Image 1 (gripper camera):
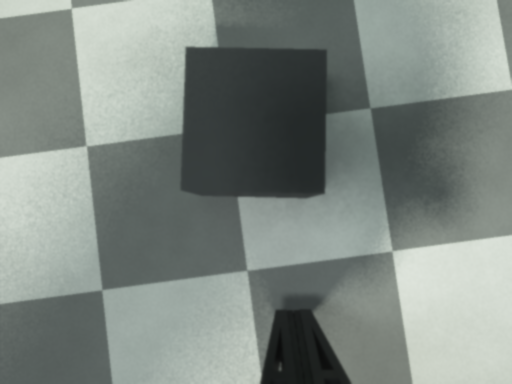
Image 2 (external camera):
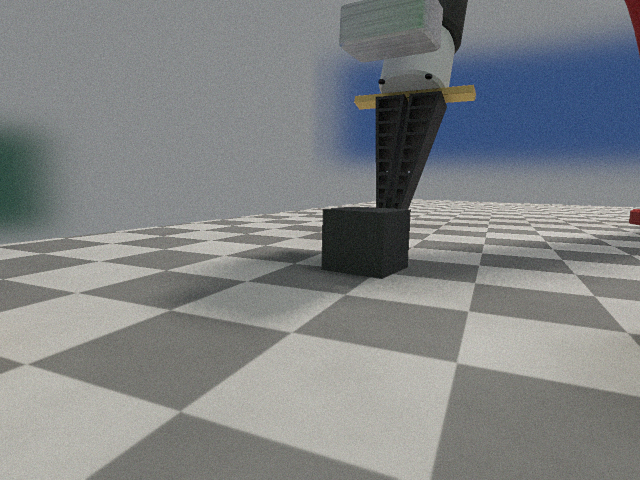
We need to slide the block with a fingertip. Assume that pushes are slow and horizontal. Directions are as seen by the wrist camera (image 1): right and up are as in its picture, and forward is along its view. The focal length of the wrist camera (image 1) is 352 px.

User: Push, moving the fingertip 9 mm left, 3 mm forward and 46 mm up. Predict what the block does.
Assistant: It slides along with almost no turn.
